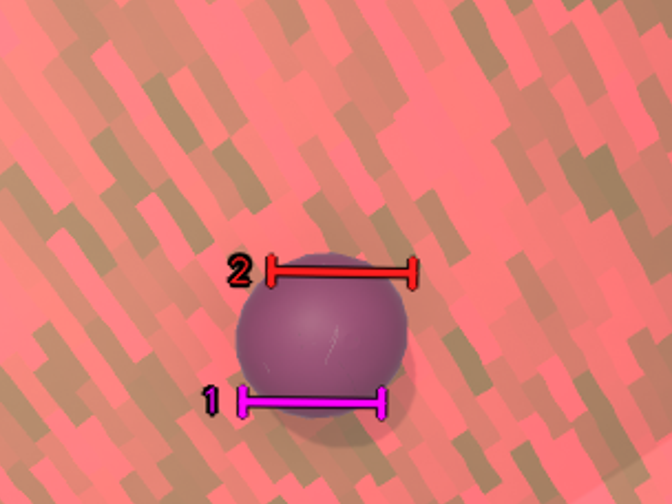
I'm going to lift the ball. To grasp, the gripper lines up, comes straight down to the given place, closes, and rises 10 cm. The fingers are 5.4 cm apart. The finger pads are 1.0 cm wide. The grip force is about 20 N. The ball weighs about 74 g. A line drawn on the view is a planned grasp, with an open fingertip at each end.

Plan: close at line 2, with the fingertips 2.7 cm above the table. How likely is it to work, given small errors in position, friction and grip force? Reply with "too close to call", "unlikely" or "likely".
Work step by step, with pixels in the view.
Open fingertips: (271, 271) and (412, 273)
Way in: a finger hits the ball at (283, 282).
Answer: unlikely
